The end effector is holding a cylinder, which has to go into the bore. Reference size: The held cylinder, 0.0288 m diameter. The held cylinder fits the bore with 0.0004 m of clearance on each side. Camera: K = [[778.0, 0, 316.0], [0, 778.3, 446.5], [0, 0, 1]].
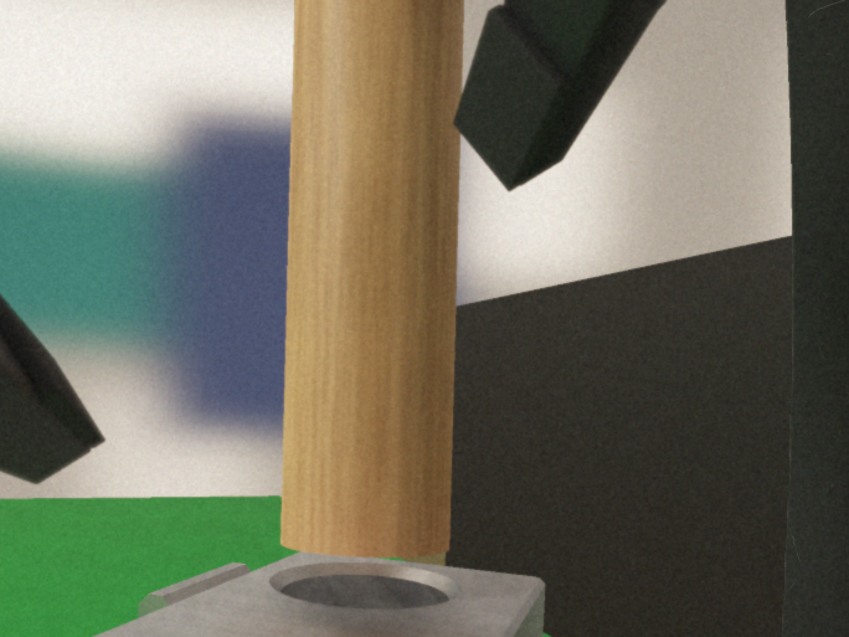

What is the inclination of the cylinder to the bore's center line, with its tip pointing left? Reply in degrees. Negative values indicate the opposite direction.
0
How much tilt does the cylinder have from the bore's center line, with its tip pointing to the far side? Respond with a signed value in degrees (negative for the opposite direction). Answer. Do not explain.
-3
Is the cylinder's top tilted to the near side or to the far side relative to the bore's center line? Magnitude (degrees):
far side, 3 degrees
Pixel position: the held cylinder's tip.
(364,544)
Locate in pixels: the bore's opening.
(364,582)
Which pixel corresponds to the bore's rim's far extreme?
(365,564)
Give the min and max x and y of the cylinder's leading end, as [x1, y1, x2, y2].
[280, 534, 448, 557]
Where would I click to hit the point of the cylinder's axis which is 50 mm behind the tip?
(372,252)
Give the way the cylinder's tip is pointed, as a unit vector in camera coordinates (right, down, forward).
[-0.03, 1.00, 0.01]
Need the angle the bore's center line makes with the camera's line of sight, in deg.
76 degrees
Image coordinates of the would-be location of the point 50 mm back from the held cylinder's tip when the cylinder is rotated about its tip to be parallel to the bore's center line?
(374,249)
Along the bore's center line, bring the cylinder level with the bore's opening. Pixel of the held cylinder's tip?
(362,587)
